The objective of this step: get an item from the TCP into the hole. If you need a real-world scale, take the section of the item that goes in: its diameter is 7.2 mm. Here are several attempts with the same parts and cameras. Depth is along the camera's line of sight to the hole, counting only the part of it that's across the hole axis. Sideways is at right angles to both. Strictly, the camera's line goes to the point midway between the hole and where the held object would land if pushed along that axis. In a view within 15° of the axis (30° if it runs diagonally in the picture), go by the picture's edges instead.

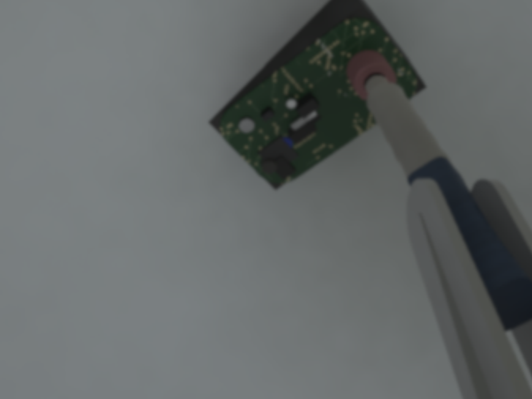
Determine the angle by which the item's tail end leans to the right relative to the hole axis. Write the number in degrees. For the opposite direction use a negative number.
0
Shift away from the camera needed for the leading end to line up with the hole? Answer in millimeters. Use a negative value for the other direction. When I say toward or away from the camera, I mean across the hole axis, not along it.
0.0
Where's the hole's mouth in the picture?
(375, 82)

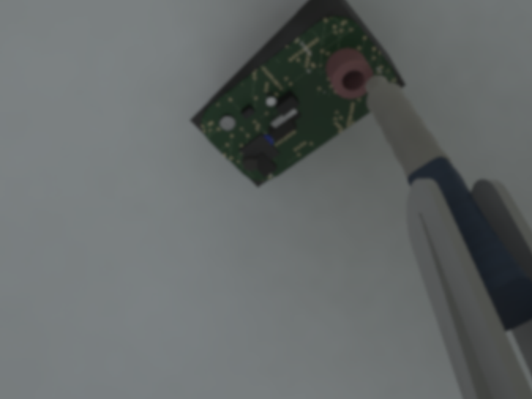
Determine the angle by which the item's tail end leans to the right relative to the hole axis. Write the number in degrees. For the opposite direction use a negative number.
0
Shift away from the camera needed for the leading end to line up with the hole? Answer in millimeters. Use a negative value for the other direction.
-3.8
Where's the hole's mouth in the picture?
(353, 80)

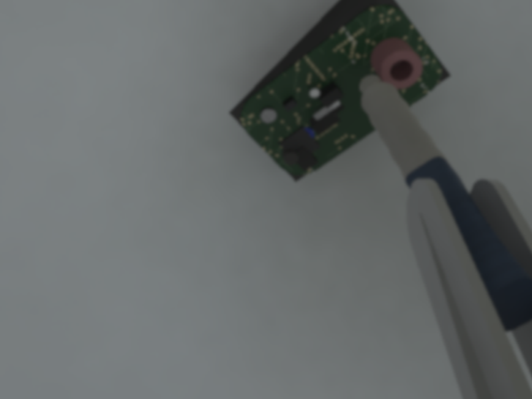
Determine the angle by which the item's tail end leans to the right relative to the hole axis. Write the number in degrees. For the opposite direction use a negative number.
1
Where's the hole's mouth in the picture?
(401, 70)

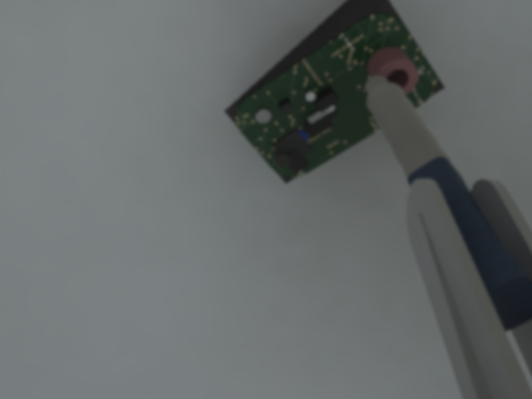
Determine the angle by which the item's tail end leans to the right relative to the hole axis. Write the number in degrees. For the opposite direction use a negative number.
0
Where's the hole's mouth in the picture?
(397, 79)

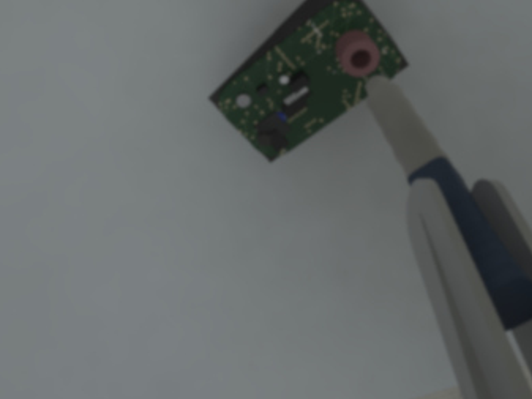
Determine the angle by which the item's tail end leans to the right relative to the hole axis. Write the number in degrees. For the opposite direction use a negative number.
0
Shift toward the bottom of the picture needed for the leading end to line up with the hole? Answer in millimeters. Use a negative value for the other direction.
-0.1
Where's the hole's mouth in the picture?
(360, 59)

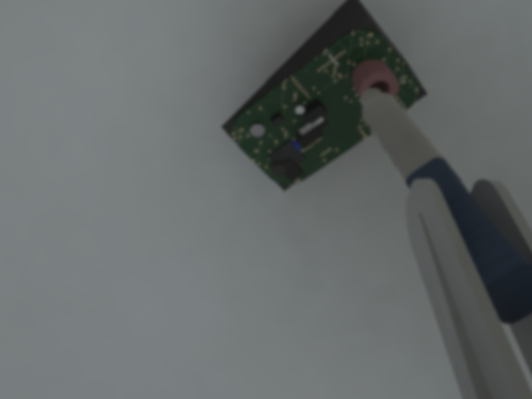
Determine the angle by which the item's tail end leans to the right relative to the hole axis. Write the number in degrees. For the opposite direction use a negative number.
3
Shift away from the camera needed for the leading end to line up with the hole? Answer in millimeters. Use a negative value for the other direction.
5.8
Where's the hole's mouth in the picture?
(379, 90)

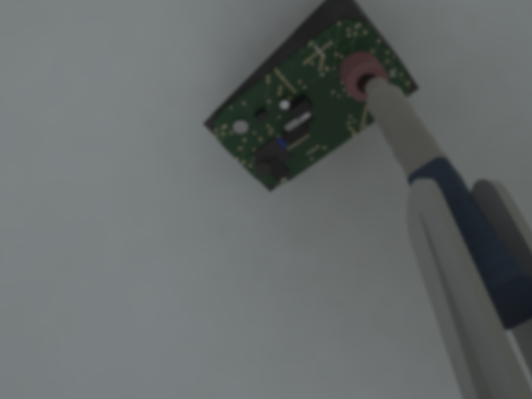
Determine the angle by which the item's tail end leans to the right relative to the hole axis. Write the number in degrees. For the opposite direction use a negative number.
0
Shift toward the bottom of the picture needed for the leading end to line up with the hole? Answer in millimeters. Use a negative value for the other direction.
-0.1
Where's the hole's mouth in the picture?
(367, 83)

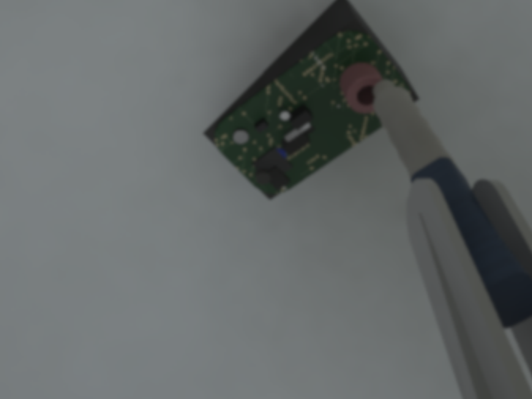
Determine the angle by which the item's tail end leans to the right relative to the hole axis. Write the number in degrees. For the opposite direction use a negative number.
-1
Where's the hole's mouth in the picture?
(367, 95)
